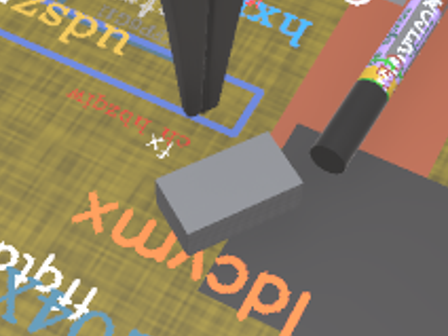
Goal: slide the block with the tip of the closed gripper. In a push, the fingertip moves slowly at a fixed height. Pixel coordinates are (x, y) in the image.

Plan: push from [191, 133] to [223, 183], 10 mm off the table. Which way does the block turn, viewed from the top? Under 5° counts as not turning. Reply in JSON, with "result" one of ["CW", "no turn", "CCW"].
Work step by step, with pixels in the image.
In the image, it goes mostly down.
The center of mass is at [228, 193].
The push's line passes through the center of mass.
Pushing down, through the center of mass, slides it with almost no turn.
Answer: {"result": "no turn"}
